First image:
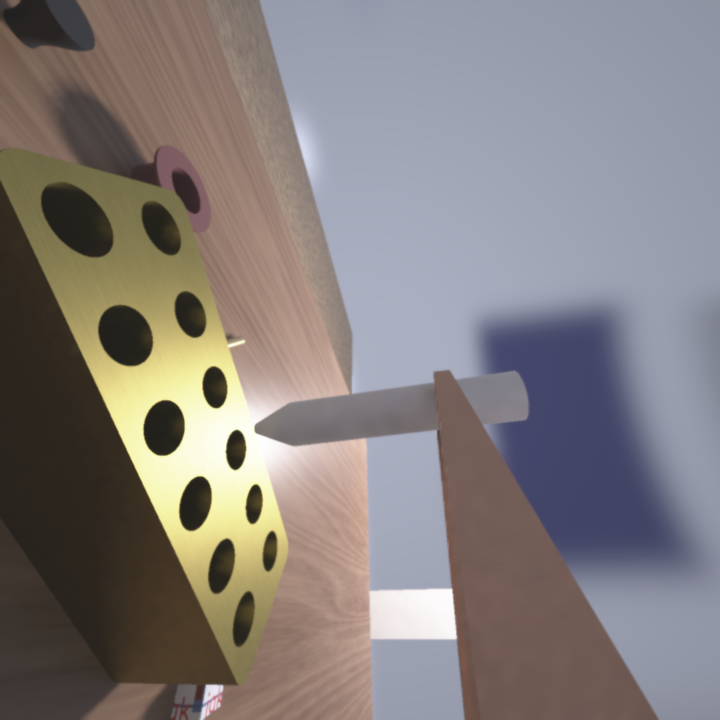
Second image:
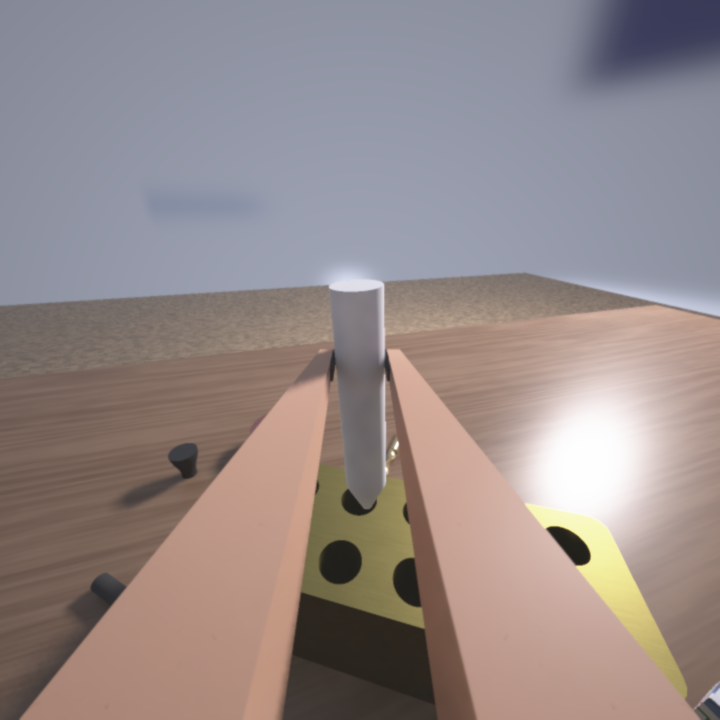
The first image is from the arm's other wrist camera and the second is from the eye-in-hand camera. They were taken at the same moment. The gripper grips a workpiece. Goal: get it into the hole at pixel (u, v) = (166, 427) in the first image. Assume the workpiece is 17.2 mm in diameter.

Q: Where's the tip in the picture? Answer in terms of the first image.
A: (256, 428)
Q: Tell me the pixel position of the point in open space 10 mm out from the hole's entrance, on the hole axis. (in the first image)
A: (190, 425)
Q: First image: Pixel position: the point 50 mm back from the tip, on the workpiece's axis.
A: (379, 413)
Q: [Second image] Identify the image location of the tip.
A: (367, 504)
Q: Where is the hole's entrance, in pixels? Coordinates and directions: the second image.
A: (340, 560)
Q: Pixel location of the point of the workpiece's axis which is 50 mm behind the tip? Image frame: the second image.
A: (362, 414)
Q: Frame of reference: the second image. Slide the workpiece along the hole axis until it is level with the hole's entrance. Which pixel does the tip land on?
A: (366, 544)
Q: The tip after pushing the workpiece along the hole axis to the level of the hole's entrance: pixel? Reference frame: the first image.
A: (192, 434)
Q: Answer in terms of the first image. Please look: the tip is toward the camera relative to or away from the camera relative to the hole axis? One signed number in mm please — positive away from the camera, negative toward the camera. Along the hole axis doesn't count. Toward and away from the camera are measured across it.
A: 14.3
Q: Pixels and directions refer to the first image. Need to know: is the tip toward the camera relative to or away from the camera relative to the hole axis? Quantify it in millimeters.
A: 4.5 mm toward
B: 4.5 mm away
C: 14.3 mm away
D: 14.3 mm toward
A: C
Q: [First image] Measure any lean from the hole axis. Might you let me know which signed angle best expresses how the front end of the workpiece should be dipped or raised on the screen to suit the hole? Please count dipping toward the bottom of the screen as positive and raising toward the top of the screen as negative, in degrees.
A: -2°
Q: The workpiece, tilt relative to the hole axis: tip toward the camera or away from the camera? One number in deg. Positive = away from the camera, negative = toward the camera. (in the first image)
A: 2
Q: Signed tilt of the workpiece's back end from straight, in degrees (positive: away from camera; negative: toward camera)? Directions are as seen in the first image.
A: -2°
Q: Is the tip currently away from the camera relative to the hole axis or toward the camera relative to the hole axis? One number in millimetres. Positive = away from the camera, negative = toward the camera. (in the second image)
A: 7.4
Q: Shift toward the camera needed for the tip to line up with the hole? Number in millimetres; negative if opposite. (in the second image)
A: 7.4
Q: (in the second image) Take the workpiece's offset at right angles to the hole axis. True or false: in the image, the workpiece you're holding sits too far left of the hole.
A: False
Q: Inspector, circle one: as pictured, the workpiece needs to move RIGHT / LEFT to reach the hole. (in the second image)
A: Left
